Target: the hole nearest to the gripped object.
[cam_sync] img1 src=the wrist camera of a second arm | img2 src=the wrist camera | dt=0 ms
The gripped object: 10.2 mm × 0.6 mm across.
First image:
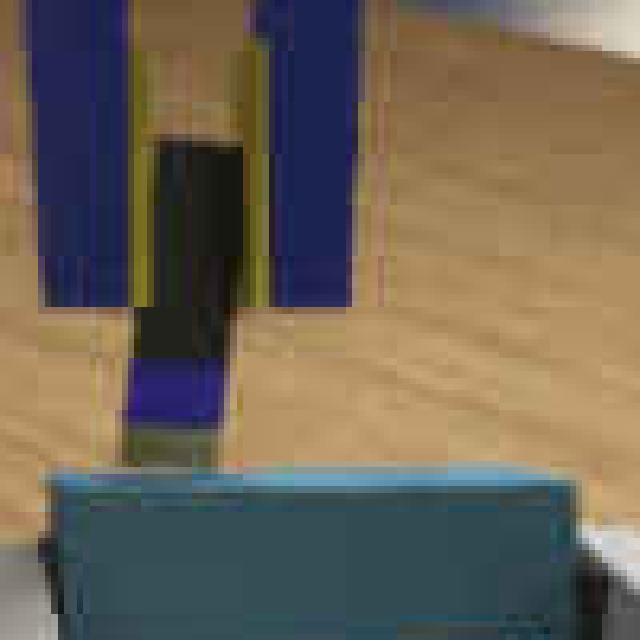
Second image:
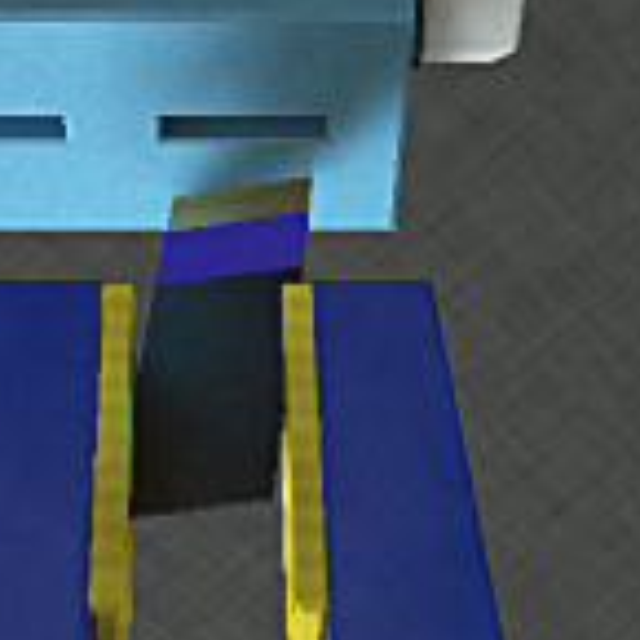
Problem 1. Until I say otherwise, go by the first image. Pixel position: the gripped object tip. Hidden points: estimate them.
[166, 467]

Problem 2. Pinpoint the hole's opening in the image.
[173, 478]

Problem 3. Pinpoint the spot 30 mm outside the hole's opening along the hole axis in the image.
[172, 155]

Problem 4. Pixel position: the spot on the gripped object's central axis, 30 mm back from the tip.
[204, 154]

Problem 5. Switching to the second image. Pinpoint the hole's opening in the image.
[244, 129]

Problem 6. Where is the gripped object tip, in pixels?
[242, 189]

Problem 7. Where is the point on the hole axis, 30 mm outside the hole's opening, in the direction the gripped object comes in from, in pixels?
[250, 464]

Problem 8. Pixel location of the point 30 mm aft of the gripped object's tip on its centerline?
[193, 494]

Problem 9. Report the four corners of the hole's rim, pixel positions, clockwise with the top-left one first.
[161, 119], [327, 119], [326, 140], [161, 140]

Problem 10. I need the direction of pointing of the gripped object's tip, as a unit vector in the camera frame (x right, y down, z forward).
[0.11, -0.65, 0.75]

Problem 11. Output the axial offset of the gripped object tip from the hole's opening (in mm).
0.6 mm

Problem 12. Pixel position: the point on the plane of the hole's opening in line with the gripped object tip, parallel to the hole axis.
[242, 184]

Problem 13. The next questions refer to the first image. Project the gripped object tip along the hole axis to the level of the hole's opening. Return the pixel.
[166, 474]

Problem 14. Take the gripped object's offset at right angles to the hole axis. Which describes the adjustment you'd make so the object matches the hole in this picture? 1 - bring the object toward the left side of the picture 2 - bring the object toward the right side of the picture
2

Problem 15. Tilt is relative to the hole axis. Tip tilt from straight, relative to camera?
4° away from the camera.

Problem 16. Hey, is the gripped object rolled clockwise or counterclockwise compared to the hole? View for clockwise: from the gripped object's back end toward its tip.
counterclockwise

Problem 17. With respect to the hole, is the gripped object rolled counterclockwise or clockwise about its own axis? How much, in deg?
counterclockwise, 16°

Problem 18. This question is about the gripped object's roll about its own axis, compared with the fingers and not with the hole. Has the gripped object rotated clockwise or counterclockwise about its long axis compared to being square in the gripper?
counterclockwise

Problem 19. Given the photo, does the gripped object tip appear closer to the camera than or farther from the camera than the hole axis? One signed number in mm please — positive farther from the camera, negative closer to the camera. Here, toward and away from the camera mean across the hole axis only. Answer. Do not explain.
4.9
